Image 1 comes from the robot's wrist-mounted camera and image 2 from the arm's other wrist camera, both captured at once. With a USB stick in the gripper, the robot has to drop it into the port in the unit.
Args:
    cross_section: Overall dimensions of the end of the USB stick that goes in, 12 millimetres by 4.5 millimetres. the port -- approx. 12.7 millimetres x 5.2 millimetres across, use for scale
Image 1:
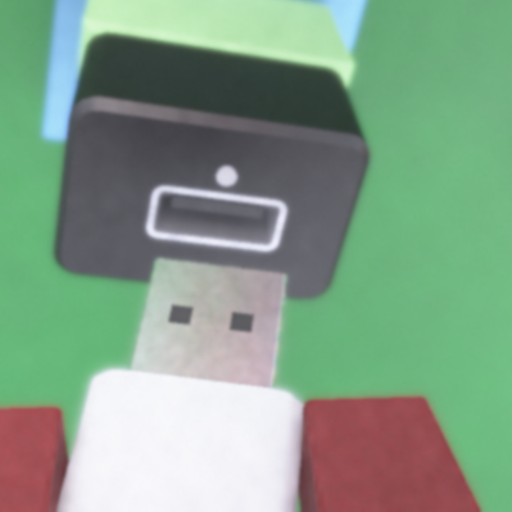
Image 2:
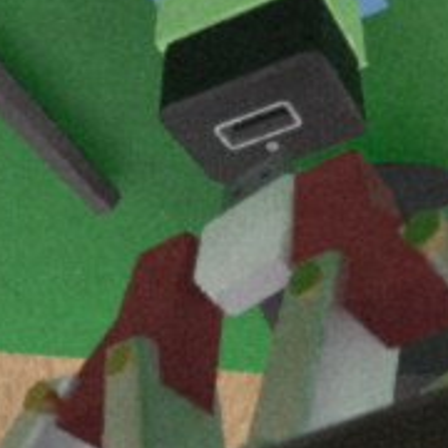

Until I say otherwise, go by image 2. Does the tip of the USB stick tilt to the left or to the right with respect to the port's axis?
right
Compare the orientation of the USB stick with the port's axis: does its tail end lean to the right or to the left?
left
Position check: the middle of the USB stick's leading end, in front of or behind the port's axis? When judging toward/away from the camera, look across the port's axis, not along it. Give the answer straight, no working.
behind
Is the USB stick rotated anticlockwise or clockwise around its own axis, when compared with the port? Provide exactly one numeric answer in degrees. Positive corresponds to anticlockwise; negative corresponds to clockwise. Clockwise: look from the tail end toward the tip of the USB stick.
9
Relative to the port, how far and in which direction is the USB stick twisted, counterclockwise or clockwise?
It's twisted 9° counterclockwise.
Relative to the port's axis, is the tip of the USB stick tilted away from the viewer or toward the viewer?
away
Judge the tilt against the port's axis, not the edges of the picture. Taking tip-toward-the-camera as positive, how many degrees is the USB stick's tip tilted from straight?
-21 degrees
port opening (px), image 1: (216, 219)
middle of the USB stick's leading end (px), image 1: (221, 277)
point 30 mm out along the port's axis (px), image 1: (231, 452)
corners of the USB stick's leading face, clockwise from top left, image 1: (155, 256), (287, 271), (284, 299), (157, 283)
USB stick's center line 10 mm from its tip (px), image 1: (203, 376)
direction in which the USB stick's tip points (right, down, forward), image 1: [0.11, -0.73, 0.67]
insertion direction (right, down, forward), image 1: [-0.09, -0.50, 0.86]
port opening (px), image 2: (257, 125)
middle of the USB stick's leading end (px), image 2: (261, 176)
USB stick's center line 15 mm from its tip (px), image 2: (258, 226)
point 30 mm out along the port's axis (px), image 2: (259, 275)
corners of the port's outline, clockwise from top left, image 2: (216, 128), (284, 103), (298, 122), (232, 147)
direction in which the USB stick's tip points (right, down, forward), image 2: [-0.03, -0.50, 0.86]
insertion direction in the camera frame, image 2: [-0.06, -0.77, 0.63]
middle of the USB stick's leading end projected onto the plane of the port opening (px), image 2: (260, 128)
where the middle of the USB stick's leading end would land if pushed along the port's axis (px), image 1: (216, 212)
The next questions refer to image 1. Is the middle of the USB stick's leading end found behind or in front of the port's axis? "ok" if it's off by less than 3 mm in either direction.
ok
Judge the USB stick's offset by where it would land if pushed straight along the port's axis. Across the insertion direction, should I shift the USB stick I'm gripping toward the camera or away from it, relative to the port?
I should shift it away from the camera.
